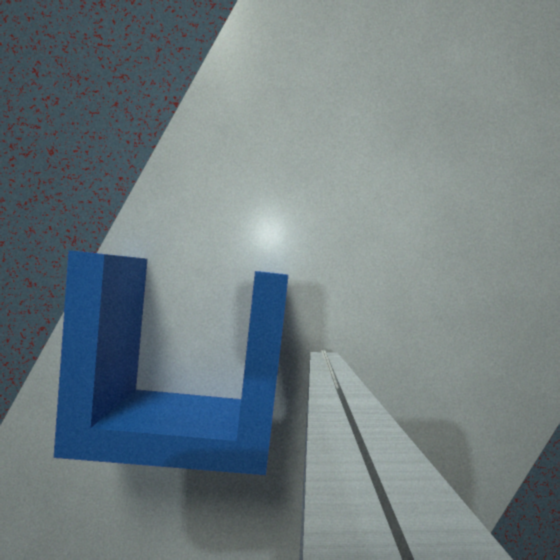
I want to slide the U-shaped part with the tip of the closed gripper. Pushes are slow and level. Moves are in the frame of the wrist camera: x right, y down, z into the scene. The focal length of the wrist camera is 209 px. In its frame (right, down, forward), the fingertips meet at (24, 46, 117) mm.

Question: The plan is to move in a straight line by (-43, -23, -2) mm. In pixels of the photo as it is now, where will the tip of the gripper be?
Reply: (244, 320)

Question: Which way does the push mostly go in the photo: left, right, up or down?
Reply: left

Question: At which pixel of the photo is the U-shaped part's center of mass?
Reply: (183, 372)

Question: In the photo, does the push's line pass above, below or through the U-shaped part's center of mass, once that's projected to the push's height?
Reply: Above it

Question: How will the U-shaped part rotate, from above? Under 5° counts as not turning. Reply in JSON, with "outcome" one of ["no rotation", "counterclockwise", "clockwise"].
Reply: {"outcome": "counterclockwise"}

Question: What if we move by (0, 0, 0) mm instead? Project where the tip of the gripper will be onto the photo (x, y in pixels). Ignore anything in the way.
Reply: (322, 361)

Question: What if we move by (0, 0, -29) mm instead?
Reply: (336, 389)
